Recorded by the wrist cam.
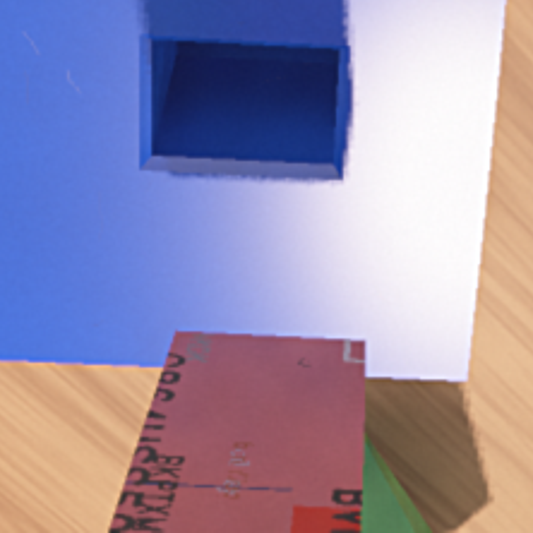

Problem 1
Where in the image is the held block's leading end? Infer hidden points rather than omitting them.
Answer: (267, 399)
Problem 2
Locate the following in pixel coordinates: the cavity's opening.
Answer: (243, 109)
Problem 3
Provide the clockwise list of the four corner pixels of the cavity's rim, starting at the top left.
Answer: (150, 44), (339, 54), (332, 171), (149, 162)
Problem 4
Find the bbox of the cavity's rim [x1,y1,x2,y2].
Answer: [149, 44, 339, 171]
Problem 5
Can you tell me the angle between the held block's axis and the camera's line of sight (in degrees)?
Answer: 24°
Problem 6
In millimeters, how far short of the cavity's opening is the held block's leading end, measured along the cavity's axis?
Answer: 20 mm
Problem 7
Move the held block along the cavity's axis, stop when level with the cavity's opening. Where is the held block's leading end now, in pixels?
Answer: (282, 261)
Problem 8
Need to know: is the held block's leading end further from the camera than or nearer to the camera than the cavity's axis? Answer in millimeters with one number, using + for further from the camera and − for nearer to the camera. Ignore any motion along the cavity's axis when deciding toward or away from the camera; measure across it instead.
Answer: 18
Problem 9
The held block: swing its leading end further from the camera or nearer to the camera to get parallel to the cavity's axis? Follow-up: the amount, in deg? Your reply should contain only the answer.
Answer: Nearer, 19°
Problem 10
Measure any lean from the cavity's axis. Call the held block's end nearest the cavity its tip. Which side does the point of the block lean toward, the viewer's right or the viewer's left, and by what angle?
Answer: The viewer's right, 2°
